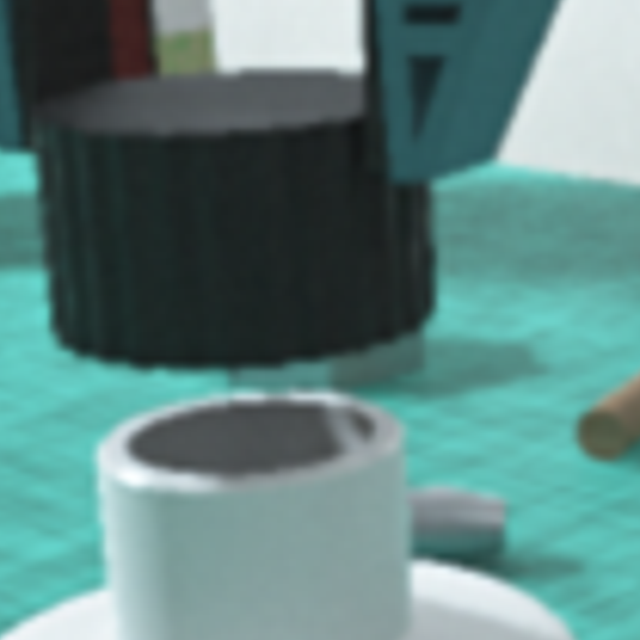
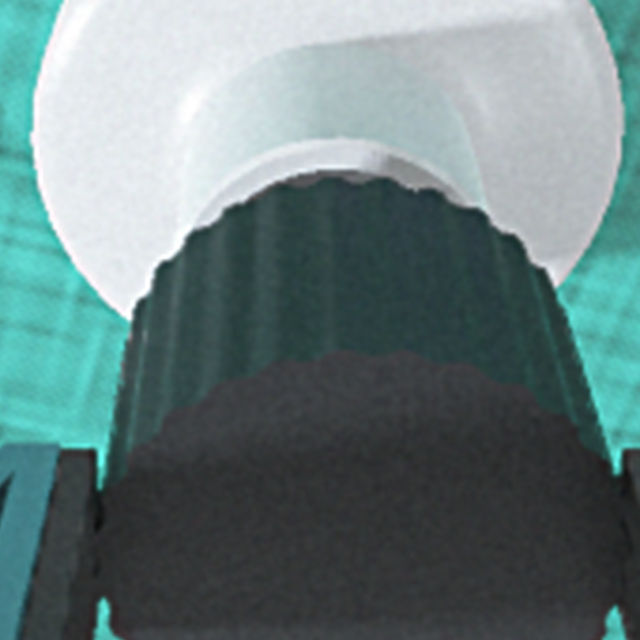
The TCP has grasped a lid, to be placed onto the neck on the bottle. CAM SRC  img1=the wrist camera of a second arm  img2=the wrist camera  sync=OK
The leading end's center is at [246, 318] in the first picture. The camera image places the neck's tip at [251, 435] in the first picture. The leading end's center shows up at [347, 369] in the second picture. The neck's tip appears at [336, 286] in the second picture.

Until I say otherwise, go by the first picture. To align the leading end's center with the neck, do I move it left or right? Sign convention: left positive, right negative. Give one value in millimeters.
0
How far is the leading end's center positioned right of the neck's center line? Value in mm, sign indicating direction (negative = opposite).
0
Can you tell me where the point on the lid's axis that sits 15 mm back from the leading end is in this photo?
[234, 146]
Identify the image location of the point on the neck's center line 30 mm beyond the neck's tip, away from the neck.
[225, 94]
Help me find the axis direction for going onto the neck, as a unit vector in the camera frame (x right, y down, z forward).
[0.04, 0.97, 0.25]
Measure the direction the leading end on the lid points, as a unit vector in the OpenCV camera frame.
[0.04, 0.97, 0.25]
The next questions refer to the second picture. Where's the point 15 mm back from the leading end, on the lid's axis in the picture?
[357, 518]
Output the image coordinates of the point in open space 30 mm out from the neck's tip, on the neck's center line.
[353, 572]
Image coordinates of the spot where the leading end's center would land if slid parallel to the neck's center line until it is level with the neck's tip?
[341, 286]
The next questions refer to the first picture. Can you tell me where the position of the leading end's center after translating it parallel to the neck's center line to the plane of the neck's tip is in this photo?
[255, 435]
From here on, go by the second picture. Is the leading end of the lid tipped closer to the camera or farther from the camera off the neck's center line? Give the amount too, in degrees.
0 degrees
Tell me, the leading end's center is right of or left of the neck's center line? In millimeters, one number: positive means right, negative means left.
0
